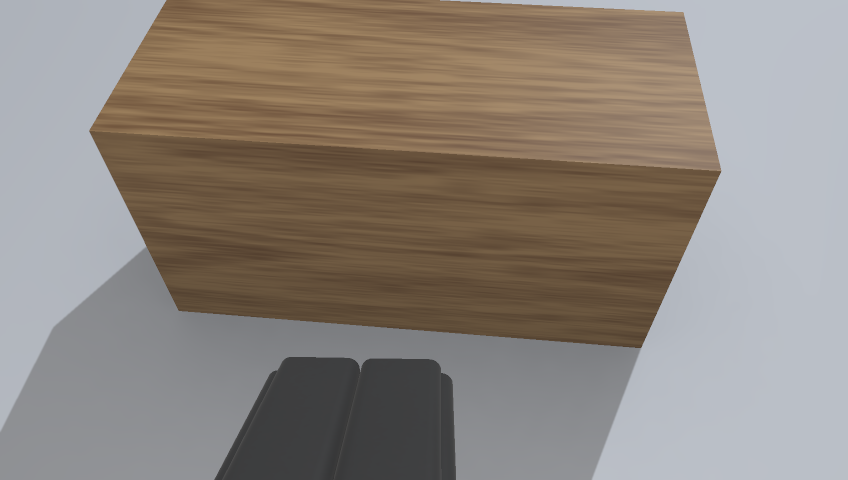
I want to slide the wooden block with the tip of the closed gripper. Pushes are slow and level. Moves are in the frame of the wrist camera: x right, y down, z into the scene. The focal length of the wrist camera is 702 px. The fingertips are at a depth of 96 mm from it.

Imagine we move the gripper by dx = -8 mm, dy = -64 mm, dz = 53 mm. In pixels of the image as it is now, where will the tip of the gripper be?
(347, 70)

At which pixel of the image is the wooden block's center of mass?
(413, 172)

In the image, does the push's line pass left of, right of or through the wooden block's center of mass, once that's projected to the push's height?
Left of it

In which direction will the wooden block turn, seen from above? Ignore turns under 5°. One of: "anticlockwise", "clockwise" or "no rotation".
clockwise

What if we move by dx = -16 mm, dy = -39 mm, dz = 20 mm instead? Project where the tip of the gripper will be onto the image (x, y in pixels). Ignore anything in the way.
(276, 176)

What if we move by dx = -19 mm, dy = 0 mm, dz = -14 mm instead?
(191, 479)
